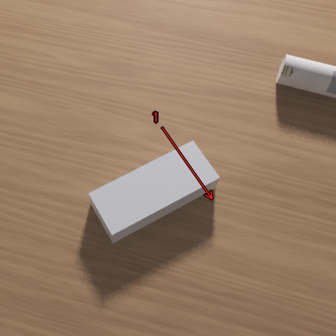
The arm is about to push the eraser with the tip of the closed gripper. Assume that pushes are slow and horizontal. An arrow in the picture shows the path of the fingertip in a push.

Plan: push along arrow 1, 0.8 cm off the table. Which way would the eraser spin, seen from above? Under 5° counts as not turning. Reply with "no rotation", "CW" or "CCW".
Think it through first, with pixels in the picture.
The push goes from (162, 127) to (211, 198).
In the picture, it goes mostly down.
The center of mass is at (153, 190).
The push's line passes right of the center of mass.
Pushing down, right of the center of mass, turns it clockwise.
Answer: CW
